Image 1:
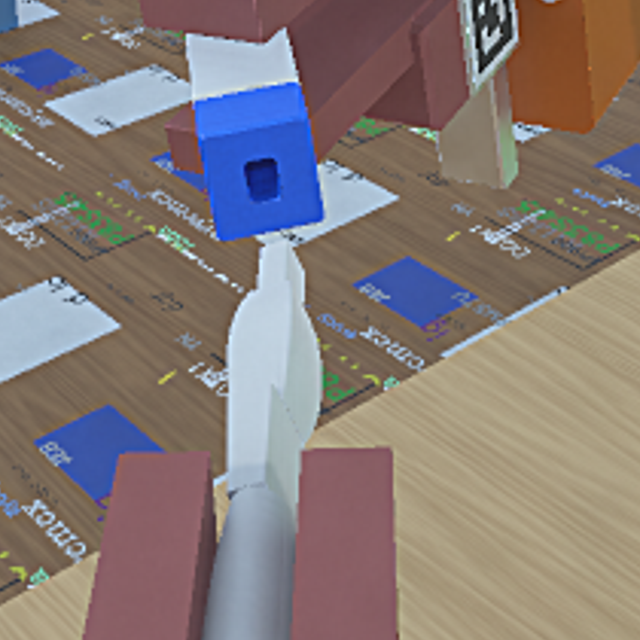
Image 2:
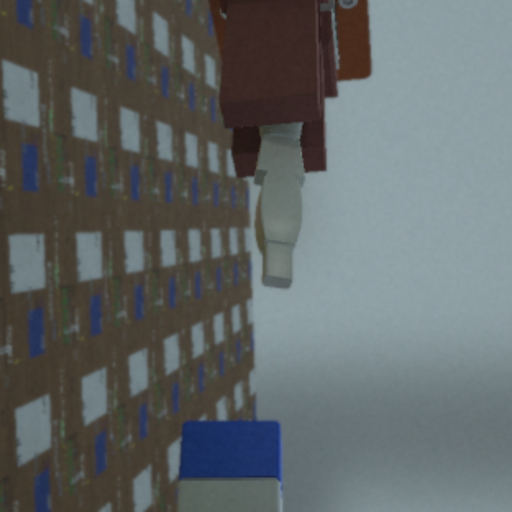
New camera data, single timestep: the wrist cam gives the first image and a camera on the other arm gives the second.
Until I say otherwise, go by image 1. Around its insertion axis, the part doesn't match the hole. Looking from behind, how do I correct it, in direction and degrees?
Clockwise by 14°
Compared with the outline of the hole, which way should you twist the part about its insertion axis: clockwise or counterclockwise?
Twist it clockwise.
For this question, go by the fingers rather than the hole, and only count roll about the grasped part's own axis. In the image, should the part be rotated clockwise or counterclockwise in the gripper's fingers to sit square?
clockwise
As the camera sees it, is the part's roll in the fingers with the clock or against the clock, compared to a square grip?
against the clock
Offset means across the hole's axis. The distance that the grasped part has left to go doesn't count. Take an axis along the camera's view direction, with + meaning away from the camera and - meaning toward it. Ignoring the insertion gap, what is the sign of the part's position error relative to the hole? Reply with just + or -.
-
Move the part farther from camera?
Yes
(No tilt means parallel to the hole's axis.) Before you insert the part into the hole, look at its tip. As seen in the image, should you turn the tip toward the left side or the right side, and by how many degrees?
The left side, 9 degrees
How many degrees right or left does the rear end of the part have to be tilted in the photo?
9° right.
